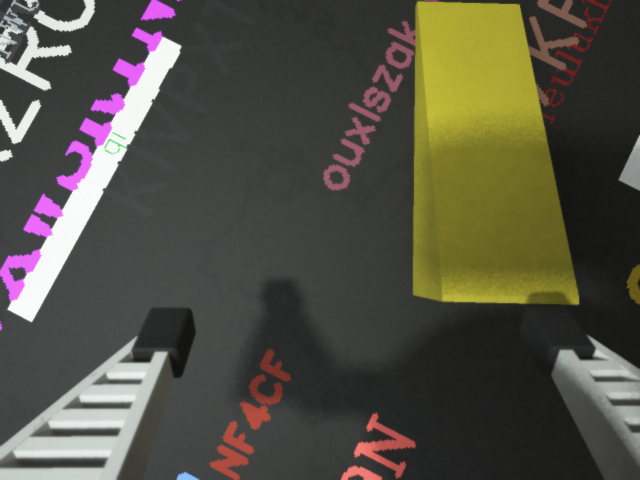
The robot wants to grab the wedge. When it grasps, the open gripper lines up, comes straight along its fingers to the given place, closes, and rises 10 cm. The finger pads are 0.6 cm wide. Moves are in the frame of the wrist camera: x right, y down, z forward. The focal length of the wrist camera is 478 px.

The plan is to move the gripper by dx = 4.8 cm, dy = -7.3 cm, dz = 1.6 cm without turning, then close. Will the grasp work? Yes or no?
No

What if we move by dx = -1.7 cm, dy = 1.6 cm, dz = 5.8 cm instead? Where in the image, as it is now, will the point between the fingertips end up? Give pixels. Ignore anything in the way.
(298, 336)

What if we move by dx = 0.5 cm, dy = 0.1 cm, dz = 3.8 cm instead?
(363, 302)

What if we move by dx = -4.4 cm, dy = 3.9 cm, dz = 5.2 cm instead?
(219, 409)

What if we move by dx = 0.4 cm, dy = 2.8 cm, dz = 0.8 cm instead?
(372, 426)

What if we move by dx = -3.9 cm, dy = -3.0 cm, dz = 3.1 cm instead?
(219, 204)

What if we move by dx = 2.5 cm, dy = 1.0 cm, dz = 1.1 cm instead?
(449, 350)
